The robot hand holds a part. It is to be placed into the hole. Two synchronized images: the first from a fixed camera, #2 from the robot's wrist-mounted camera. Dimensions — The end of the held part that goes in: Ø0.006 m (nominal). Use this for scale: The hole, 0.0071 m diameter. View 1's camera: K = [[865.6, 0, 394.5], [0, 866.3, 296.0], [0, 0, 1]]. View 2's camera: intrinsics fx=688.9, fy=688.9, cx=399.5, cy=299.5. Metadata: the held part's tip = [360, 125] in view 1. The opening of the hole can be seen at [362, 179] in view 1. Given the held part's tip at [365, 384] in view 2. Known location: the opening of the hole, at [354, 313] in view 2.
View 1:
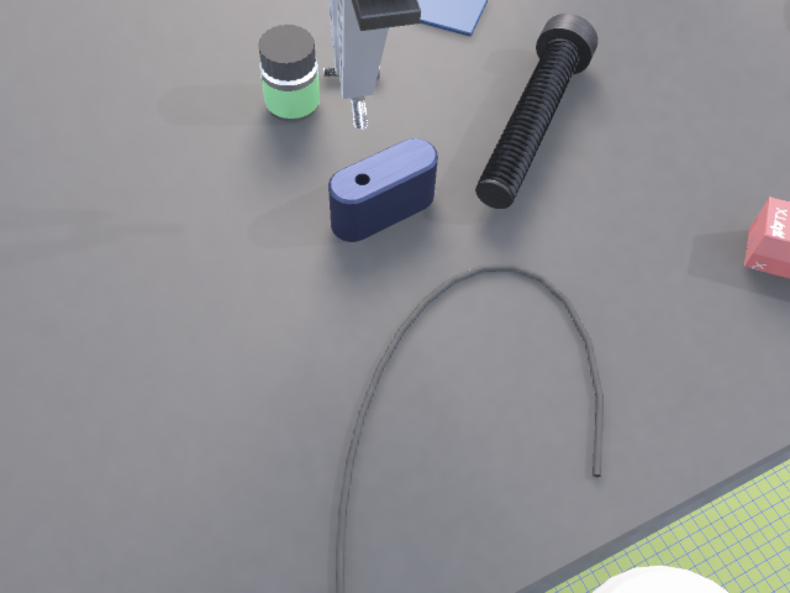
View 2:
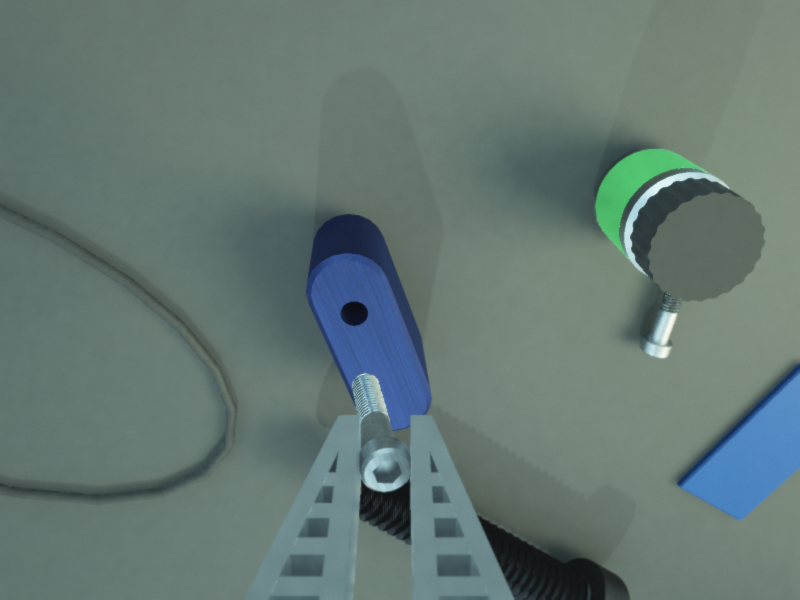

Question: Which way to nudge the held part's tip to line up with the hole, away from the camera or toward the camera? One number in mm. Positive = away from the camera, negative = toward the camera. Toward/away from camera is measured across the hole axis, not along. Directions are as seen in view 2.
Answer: -0.1

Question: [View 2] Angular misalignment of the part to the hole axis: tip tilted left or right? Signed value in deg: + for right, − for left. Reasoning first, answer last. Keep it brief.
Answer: Tip at [365, 384]
30 mm back along its center line: [386, 470]
If it were straight, that would be at [366, 478]
The difference has a component of 20.0 px right
At about 5.71 px/mm, that's 20.0 / 5.71 = 3.5 mm
Its tail end leans asin(3.5 / 30) = 7° that way, so its tip points left
=> -7

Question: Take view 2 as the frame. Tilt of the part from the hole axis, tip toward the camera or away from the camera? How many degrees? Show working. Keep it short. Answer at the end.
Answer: If it were straight, the part would be seen about 33° from end-on
It's seen about 31° from end-on
Its tail end leans 33 - 31 = 2° toward the camera, so its tip points away from the camera
=> away, 2°

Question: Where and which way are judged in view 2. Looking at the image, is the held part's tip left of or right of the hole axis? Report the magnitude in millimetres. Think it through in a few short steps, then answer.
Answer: Tip at [365, 384], hole at [354, 313]
Gap along the axis ≈ 33.2 mm
Pushed straight in, it lands at [363, 313]
Its miss has a component of 9.6 px right
Scale that way ≈ 3.89 px/mm
Offset = 9.6 / 3.89 = 2.5 mm
=> right, 2.5 mm

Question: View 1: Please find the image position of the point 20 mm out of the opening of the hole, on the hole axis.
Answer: [362, 150]

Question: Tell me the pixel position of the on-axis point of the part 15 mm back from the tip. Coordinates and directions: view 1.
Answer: [357, 98]

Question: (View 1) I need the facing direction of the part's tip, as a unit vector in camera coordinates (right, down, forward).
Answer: [0.05, 0.61, 0.79]

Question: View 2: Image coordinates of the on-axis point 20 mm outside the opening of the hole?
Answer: [353, 353]

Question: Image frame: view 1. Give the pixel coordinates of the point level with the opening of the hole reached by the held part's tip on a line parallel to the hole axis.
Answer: [361, 175]
